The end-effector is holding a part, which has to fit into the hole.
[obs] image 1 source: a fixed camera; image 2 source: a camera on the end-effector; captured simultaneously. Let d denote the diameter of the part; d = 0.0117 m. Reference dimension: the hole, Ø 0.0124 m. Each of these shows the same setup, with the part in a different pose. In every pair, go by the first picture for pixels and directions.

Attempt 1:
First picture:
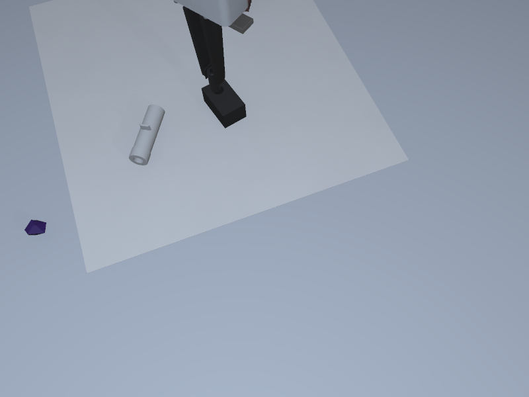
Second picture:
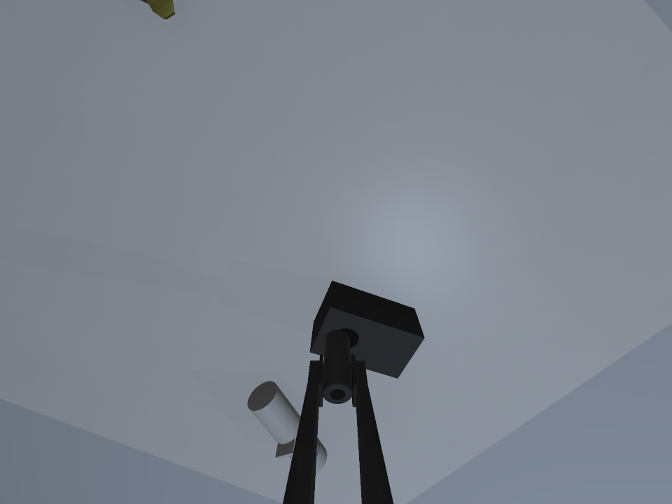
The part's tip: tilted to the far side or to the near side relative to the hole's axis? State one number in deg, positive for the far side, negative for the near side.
1

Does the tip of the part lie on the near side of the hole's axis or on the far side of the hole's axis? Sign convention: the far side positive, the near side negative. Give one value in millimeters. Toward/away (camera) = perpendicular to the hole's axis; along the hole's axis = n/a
2.8
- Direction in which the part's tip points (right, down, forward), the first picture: [0.01, 0.44, 0.90]

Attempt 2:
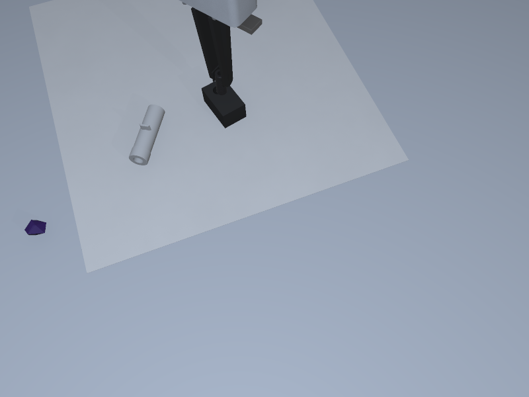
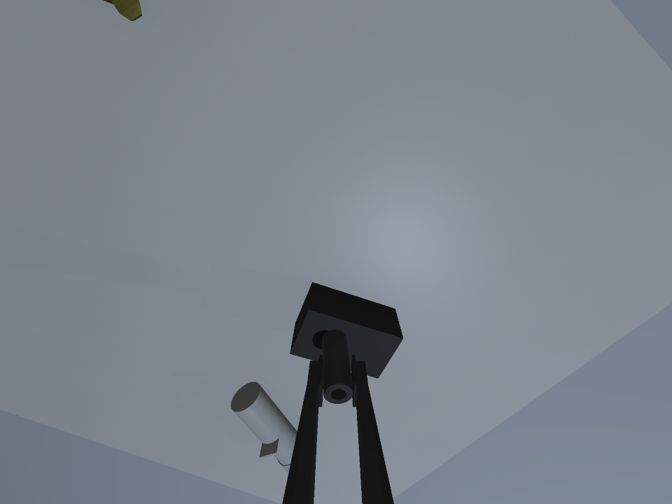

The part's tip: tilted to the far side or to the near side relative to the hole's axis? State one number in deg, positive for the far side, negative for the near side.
2

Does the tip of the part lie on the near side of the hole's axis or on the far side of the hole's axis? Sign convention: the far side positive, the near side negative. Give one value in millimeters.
-2.5
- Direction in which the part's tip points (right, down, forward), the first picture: [-0.02, 0.43, 0.90]

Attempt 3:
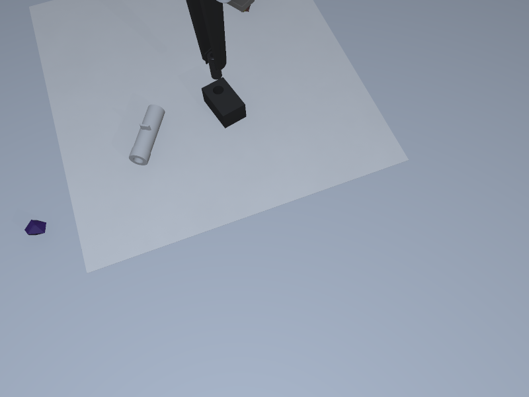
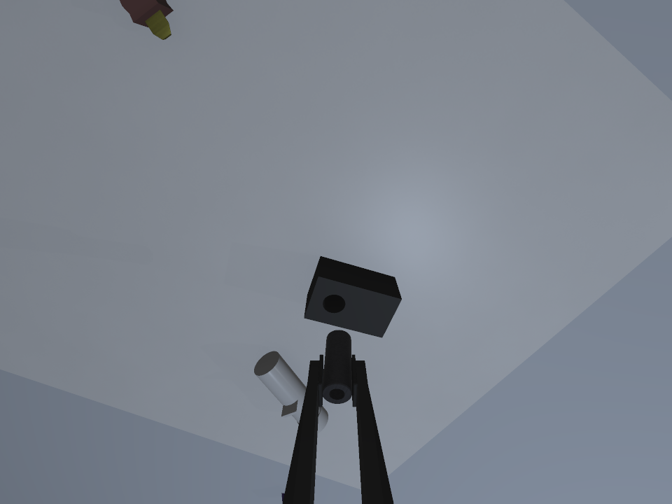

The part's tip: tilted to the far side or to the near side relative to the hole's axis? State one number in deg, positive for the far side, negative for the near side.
-2

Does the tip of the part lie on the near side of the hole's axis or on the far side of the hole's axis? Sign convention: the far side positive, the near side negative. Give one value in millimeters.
-2.3
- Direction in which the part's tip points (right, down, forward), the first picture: [0.04, 0.48, 0.88]

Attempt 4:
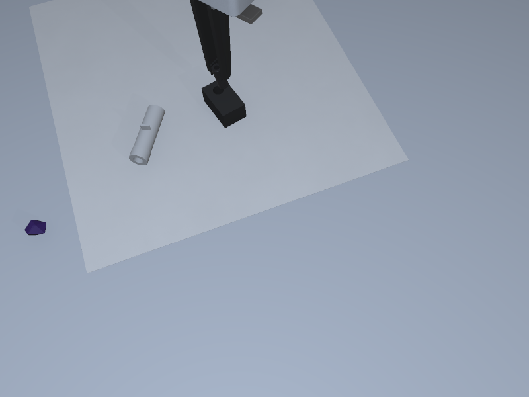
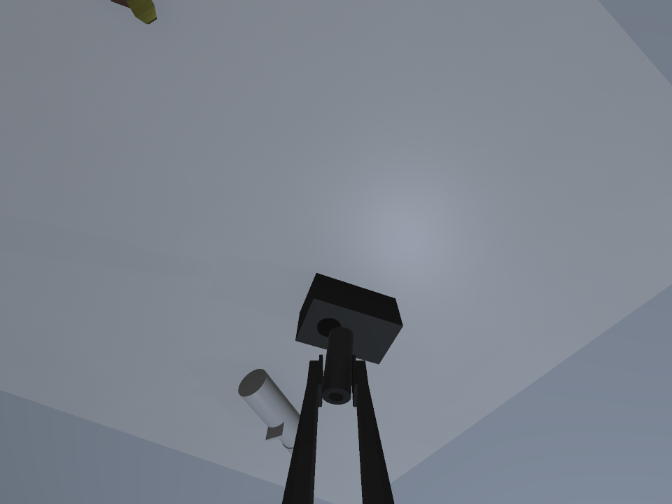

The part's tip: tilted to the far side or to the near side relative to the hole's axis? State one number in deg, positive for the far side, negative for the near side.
2

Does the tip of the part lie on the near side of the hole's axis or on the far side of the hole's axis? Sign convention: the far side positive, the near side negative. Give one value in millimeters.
-1.6
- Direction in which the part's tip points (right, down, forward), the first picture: [0.16, 0.40, 0.90]

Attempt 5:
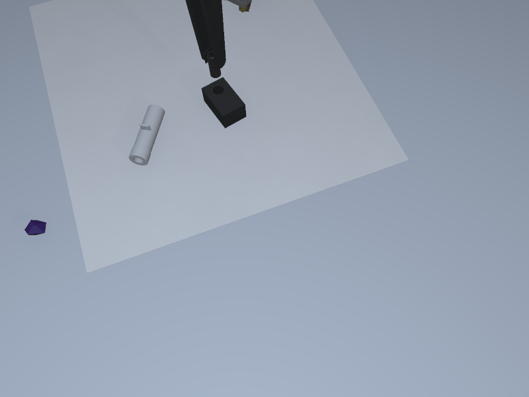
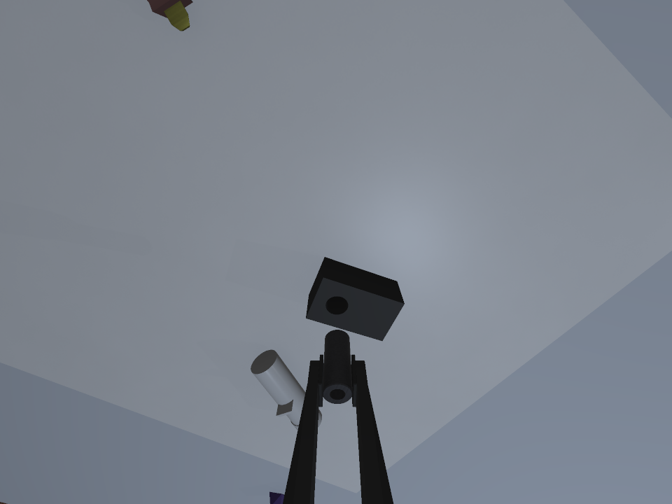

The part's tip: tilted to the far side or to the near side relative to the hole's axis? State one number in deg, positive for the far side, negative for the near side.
0

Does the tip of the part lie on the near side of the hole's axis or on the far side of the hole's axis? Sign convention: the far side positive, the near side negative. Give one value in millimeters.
0.2
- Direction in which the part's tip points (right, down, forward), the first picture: [0.02, 0.46, 0.89]
